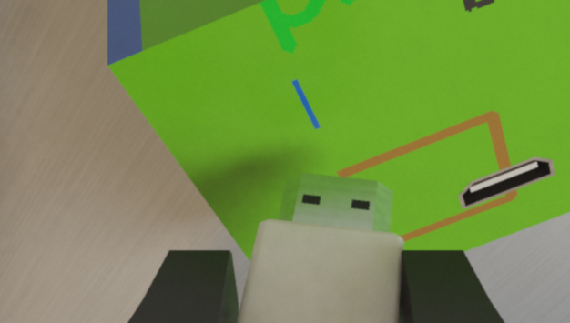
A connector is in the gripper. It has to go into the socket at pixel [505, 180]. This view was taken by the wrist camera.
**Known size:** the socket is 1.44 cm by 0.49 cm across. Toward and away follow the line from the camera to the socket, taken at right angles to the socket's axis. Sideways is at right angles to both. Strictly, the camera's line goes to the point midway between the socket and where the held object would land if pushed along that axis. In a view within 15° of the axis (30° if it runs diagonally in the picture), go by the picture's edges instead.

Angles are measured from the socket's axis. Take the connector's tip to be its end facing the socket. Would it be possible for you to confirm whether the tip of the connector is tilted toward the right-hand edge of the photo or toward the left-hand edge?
It is tilted toward the right-hand edge.
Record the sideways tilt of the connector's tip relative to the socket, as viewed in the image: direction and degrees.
Right, 20°
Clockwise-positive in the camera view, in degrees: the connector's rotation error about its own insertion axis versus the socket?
19°
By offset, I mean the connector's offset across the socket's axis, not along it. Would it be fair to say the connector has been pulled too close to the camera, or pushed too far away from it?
pulled
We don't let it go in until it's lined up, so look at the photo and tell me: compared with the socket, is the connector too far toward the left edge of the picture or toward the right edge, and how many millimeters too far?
Toward the left edge, 22.0 mm
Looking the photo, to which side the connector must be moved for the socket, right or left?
Right
